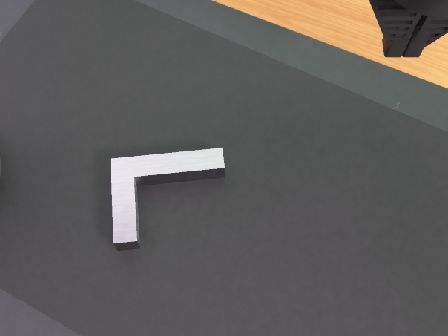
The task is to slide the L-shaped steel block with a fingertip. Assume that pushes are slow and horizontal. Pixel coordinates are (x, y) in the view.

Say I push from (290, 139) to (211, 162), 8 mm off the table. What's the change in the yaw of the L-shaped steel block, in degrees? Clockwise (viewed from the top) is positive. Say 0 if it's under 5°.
0
